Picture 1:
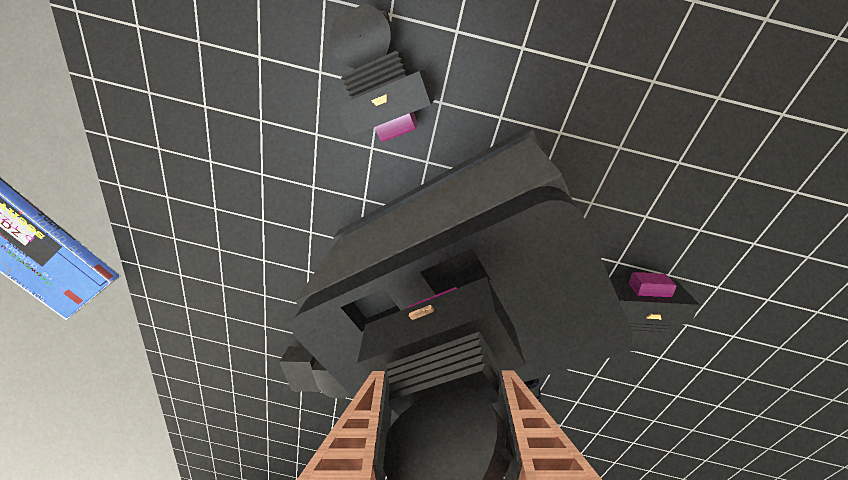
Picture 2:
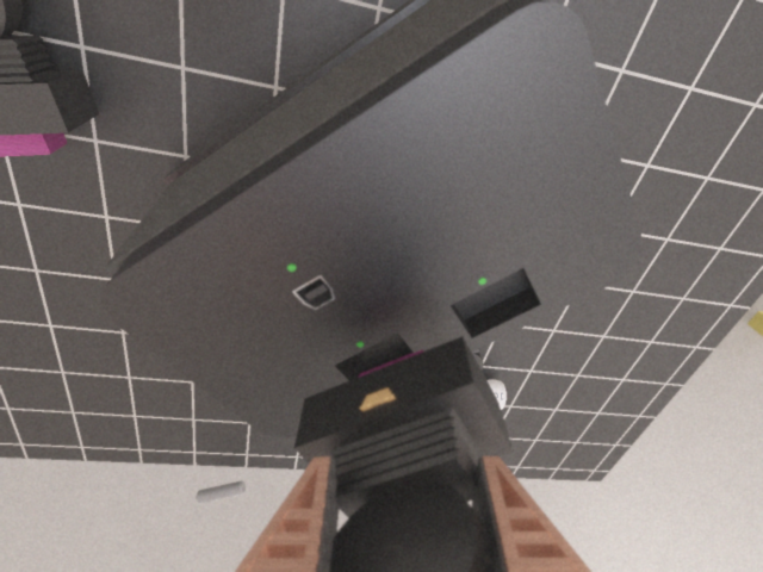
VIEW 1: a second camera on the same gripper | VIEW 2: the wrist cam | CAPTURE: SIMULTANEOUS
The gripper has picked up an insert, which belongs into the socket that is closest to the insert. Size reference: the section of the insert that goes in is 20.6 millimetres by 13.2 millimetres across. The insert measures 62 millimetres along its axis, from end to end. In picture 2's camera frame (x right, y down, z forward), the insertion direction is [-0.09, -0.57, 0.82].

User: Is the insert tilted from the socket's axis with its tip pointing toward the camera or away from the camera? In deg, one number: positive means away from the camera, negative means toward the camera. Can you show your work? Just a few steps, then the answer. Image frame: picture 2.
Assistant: If it were straight, the insert would be seen about 47° from end-on
It's seen about 43° from end-on
Its back end leans 47 - 43 = 4° toward the camera, so its tip points away from the camera
Final answer: 4
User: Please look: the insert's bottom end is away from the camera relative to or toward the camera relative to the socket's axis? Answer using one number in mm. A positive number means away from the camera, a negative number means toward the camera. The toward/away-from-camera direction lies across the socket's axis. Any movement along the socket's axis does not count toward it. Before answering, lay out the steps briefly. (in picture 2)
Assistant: Picture 2: tip at (400, 376), socket at (378, 364)
Picture 1: tip at (439, 307), socket at (455, 275)
Let g be the gap along the axis, d the offset away from picture 2's camera, and s the offset to the right in picture 2
s ≈ 6.1 mm
In picture 2 it looks 4.2 mm out along the axis: 0.71 g + 0.7 d - 0.02 s = 4.2
In picture 1 it looks 12.4 mm out along the axis: 0.56 g - 0.82 d + 0.09 s = 12.4
Solving: g = 12.2 mm, d = -6.2 mm
Final answer: -6.2
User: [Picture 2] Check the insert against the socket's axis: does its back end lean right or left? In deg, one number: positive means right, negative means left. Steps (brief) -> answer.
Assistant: Tip at (400, 376)
50 mm back along its center line: (408, 557)
If it were straight, that would be at (433, 563)
The difference has a component of 23.8 px left
At about 5.11 px/mm, that's 23.8 / 5.11 = 4.7 mm
Its back end leans asin(4.7 / 50) = 5° that way, so its tip points right
Final answer: -5
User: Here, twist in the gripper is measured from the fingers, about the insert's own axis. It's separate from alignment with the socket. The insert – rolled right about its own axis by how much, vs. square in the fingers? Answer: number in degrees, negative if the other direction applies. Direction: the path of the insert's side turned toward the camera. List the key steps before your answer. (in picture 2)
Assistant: Across its tip, its midline runs from (371, 387) to (431, 364)
Square in the fingers, that would run from (367, 376) to (434, 376)
So it's rolled about 27° left
Final answer: -27
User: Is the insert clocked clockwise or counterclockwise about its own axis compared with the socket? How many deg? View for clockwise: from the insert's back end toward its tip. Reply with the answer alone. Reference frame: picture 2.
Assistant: clockwise, 3 deg
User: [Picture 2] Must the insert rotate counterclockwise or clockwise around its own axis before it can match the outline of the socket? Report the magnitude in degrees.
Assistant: counterclockwise, 3 deg
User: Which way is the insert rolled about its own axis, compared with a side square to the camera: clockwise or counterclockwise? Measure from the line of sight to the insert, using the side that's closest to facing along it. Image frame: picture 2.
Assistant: counterclockwise
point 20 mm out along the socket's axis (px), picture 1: (453, 308)
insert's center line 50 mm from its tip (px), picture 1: (445, 446)
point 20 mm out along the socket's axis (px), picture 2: (384, 414)
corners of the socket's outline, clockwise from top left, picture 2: (334, 365), (397, 332), (422, 363), (361, 392)
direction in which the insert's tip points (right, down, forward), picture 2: [0.01, -0.53, 0.85]
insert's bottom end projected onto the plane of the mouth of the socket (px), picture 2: (395, 347)
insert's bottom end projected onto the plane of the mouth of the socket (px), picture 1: (441, 288)
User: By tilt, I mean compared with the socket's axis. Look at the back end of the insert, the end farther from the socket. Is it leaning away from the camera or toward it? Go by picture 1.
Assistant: Away
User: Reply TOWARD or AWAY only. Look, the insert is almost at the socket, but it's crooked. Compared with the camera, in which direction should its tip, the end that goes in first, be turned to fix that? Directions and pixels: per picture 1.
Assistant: AWAY
